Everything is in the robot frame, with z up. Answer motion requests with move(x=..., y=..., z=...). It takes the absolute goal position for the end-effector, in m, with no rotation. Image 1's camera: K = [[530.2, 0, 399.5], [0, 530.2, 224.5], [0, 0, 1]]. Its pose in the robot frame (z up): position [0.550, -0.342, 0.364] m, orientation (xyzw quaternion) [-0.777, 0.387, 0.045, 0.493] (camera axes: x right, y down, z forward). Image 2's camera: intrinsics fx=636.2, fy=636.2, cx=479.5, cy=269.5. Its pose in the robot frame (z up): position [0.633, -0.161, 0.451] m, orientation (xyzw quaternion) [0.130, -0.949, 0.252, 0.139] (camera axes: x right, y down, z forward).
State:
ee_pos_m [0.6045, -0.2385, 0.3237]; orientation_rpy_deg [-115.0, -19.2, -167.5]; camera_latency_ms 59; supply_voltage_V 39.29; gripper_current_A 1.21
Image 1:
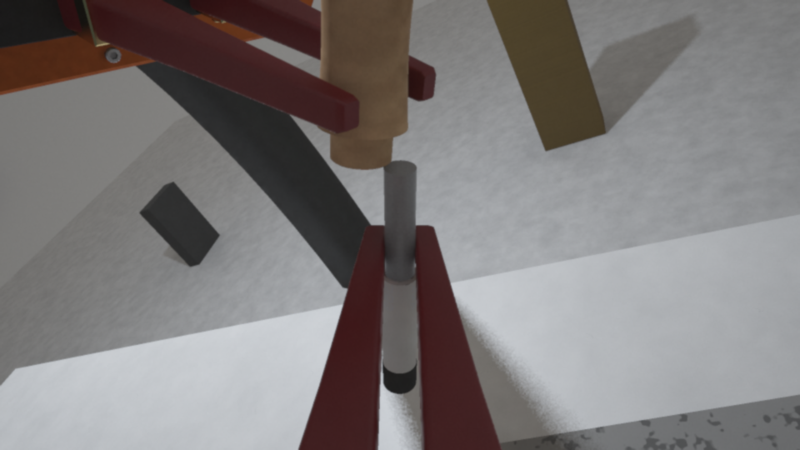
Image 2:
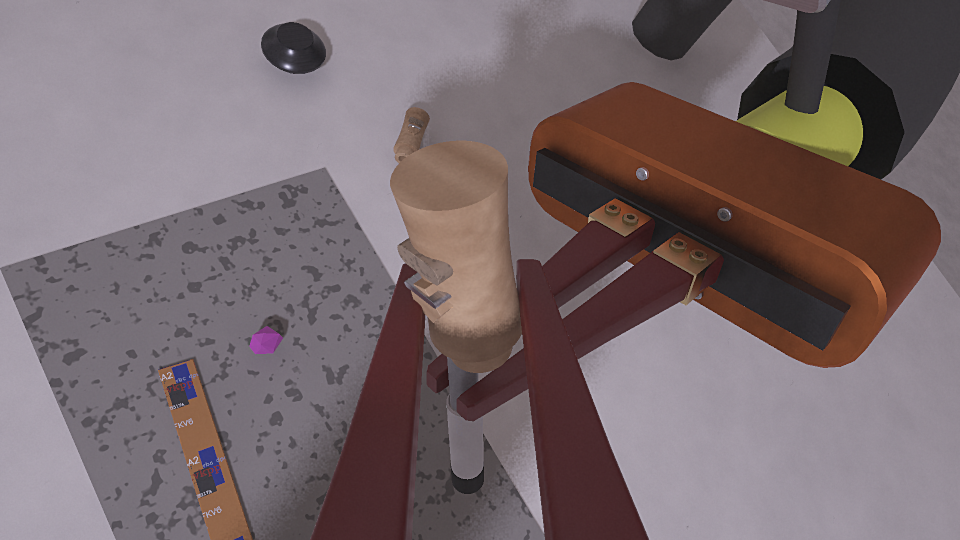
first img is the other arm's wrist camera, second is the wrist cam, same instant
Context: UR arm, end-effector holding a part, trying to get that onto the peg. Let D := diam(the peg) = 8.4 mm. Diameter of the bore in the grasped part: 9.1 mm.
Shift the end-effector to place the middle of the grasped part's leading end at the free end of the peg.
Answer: move(x=0.6094, y=-0.2457, z=0.3181)
